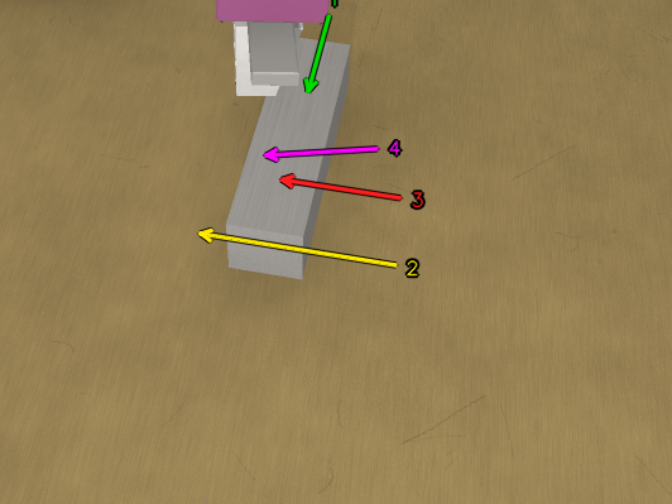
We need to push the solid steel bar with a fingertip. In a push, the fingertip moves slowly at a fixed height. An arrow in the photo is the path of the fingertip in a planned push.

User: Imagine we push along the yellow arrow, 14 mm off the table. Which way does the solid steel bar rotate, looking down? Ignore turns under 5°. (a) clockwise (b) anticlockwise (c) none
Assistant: a
